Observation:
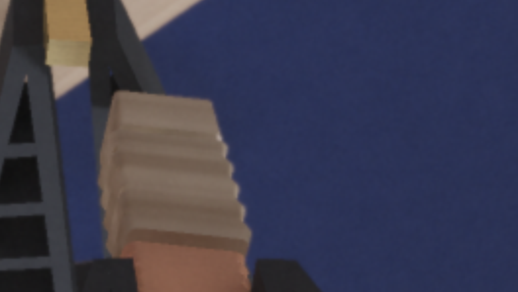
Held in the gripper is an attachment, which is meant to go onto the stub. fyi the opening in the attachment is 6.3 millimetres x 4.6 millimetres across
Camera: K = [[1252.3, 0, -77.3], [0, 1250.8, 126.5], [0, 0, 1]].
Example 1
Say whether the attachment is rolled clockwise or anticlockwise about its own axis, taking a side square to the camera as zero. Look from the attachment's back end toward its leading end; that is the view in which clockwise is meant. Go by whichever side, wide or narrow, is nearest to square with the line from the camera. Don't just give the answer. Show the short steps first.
Across its leading end, its midline runs from [106, 124] to [202, 135]
Square to the camera, that would run from [106, 139] to [203, 120]
So it's rolled about 21° clockwise
So: Clockwise
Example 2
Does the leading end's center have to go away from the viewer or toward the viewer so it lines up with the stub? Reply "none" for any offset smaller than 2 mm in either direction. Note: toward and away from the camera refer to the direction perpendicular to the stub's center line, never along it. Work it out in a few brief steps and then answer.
Leading end at [154, 130], stub at [68, 53]
Gap along the axis ≈ 0.9 mm
Pushed straight on, it lands at [153, 126]
Its miss has a component of 85.8 px away from the viewer
Scale that way ≈ 5.97 px/mm
Offset = 85.8 / 5.97 = 14.4 mm
So: Toward
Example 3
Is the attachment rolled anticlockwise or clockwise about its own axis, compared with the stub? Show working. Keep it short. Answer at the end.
Across its leading end, its midline runs from [106, 124] to [202, 135]
Matched to the stub, that would run from [105, 127] to [203, 132]
So it's rolled about 4° clockwise
So: Clockwise
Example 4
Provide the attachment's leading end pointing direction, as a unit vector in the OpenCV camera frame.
[0.04, -0.56, 0.83]
